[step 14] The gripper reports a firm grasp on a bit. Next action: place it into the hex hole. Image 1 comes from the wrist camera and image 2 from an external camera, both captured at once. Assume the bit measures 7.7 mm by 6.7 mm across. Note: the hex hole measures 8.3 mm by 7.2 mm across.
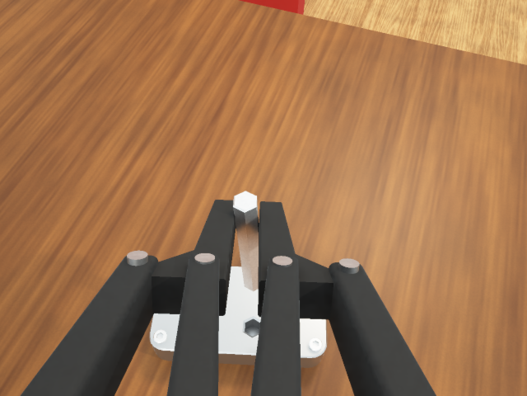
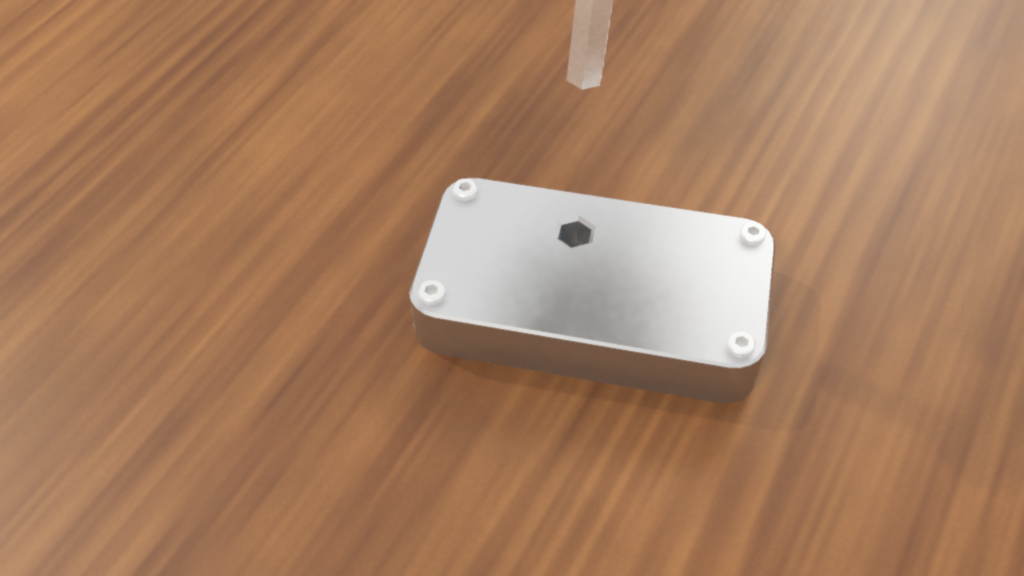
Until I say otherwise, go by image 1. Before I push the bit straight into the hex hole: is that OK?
No. Tilt the bit's tail end 3.2° right, pivoting on its lower end. Move the bit 1 mm to the far side. Then guide it straight in.
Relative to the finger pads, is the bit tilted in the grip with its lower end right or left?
Right
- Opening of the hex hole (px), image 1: [252, 326]
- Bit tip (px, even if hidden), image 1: [253, 282]
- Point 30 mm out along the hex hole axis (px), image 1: [253, 298]
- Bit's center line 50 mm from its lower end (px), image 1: [245, 204]
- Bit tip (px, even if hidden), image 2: [584, 78]
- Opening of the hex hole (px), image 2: [575, 231]
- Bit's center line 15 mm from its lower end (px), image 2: [592, 18]
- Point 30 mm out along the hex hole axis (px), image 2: [580, 138]
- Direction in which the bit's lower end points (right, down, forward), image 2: [-0.04, 0.60, 0.80]
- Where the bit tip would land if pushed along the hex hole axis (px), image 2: [575, 229]
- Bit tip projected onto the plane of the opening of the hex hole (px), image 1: [252, 328]
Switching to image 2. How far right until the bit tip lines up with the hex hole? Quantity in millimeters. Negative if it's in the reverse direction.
0
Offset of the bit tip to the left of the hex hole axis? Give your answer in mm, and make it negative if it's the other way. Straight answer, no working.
0
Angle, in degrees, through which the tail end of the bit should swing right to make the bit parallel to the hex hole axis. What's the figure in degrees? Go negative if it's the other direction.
-3.2
